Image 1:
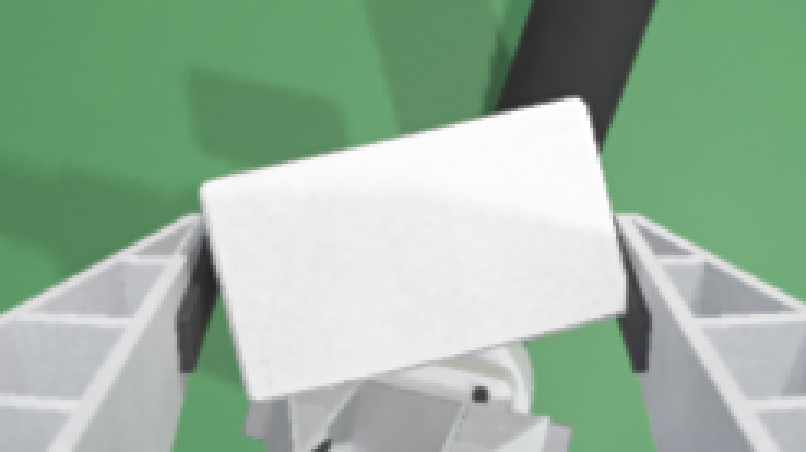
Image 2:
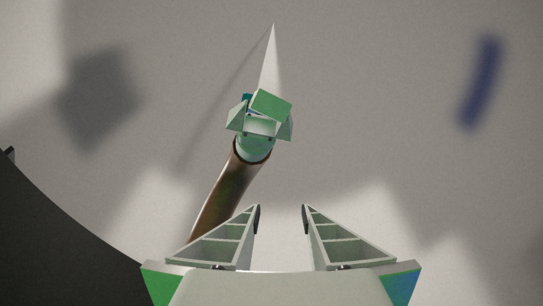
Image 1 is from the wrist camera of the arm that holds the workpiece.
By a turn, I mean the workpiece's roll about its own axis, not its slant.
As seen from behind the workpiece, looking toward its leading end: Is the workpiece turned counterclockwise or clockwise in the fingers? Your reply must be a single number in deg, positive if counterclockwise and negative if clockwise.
13
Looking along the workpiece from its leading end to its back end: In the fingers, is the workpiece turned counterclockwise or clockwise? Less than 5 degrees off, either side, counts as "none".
Clockwise
